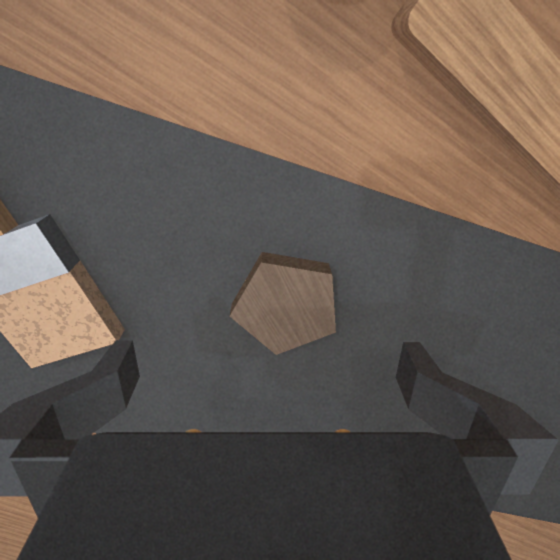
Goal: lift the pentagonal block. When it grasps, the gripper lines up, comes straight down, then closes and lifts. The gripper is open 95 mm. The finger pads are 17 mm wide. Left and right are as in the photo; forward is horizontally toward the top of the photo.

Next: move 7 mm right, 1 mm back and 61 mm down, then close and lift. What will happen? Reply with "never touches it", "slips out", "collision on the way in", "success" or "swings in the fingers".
success

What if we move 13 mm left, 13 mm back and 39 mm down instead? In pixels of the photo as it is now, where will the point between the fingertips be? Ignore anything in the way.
(240, 326)

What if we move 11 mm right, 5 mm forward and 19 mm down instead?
(297, 318)

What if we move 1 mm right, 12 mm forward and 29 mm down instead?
(272, 289)

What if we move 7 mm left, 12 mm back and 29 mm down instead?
(252, 338)

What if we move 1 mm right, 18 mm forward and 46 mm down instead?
(272, 259)

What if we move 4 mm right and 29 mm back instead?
(280, 416)

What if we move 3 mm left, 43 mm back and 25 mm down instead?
(263, 396)

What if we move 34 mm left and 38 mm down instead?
(193, 304)
